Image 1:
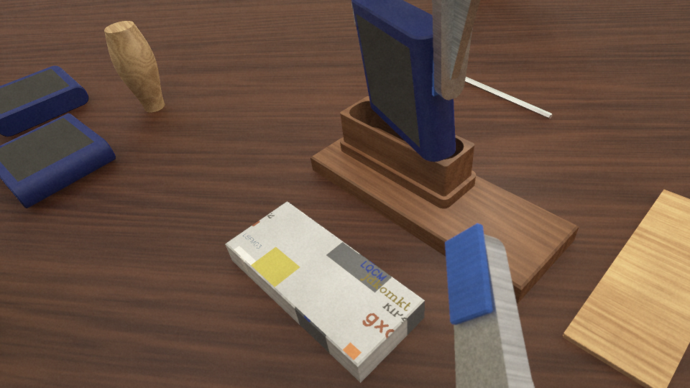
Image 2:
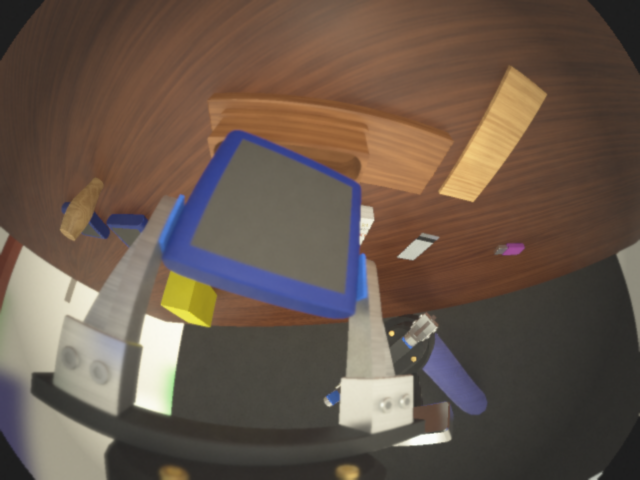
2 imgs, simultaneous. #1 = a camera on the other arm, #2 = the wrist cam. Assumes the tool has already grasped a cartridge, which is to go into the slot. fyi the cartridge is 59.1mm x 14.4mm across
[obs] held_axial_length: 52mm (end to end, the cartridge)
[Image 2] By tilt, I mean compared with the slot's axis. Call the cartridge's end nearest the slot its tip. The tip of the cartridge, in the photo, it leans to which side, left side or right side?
right
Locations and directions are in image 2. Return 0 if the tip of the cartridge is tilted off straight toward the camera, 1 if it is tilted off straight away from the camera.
0
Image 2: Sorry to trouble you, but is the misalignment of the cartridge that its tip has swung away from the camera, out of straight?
No
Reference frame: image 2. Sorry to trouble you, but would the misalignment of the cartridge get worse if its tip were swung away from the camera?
No
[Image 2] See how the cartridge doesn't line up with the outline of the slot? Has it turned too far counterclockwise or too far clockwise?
clockwise
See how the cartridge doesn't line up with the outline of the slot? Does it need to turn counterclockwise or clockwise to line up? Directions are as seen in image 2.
counterclockwise
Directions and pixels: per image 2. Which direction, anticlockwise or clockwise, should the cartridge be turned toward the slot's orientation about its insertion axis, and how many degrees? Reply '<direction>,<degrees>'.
anticlockwise,19
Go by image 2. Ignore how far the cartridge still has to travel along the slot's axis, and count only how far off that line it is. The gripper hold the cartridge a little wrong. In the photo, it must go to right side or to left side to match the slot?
Left side
